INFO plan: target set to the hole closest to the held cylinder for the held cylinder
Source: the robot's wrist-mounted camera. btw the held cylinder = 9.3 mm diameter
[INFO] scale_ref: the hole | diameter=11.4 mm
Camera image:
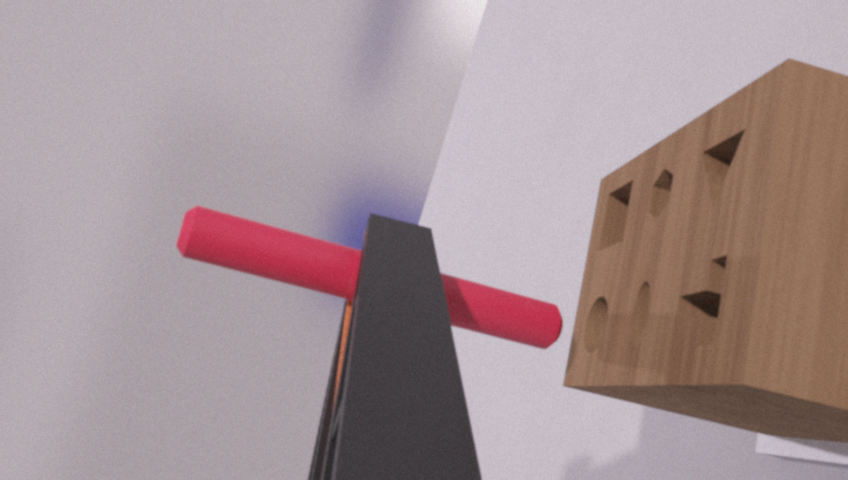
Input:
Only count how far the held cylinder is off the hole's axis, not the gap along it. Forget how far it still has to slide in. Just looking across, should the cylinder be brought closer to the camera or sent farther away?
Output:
closer
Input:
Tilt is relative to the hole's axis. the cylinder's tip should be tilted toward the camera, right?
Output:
yes
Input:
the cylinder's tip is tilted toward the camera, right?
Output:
no
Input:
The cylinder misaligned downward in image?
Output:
Yes
